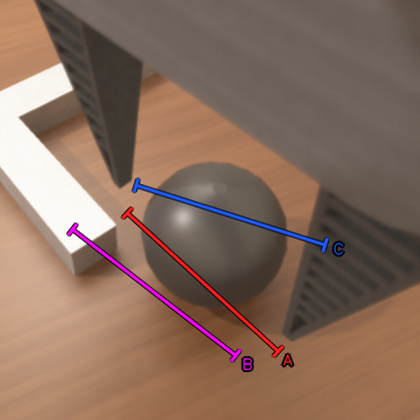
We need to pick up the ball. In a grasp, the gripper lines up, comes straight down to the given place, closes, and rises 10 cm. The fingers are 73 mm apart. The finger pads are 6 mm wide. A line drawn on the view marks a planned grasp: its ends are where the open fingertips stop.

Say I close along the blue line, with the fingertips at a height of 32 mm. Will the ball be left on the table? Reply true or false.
false
